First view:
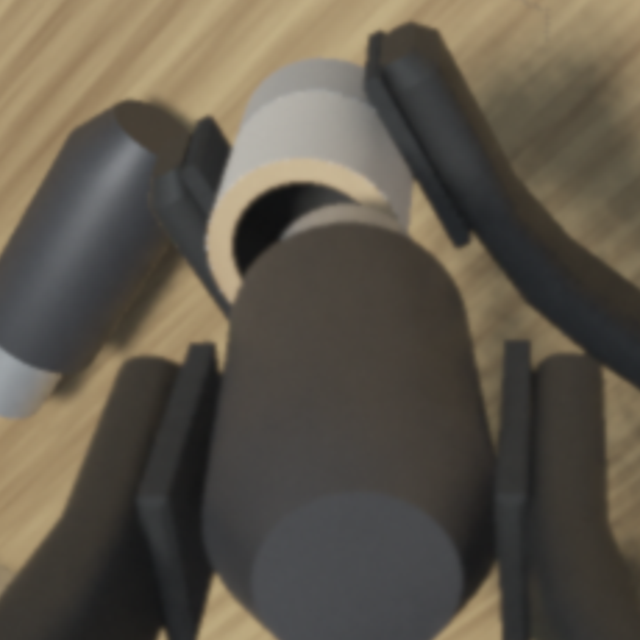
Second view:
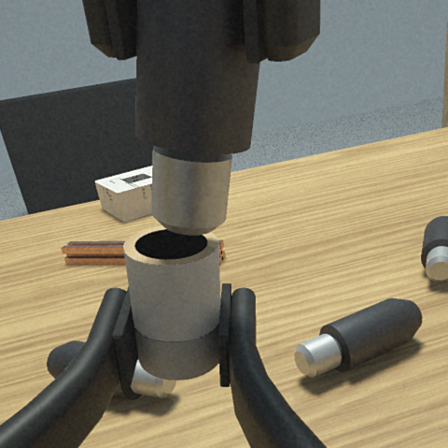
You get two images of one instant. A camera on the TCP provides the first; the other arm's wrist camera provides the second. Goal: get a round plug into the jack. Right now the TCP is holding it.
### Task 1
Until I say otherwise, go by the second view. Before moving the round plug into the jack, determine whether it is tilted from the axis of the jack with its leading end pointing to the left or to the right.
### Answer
Left

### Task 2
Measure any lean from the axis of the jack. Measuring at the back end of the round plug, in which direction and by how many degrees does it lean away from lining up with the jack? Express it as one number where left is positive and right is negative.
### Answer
-7°

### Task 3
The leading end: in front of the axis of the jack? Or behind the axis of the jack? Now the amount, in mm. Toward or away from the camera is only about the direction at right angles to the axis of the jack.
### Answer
In front, 2 mm

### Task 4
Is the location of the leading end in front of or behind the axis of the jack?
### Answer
In front

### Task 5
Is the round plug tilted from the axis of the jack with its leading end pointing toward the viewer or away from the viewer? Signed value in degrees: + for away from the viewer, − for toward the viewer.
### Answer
-2

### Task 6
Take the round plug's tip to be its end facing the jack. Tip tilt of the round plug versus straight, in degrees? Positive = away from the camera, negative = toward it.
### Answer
-2°
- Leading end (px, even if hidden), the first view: [348, 271]
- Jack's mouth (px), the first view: [307, 251]
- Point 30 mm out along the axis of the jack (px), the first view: [270, 442]
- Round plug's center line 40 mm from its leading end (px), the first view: [355, 501]
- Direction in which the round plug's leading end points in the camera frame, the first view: [-0.12, -0.48, 0.87]
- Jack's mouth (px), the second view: [171, 243]
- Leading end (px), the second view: [188, 225]
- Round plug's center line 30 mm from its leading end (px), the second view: [201, 21]
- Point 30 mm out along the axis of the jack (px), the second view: [155, 51]
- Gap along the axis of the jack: 4 mm
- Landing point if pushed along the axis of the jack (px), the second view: [189, 247]
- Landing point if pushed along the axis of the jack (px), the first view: [351, 249]
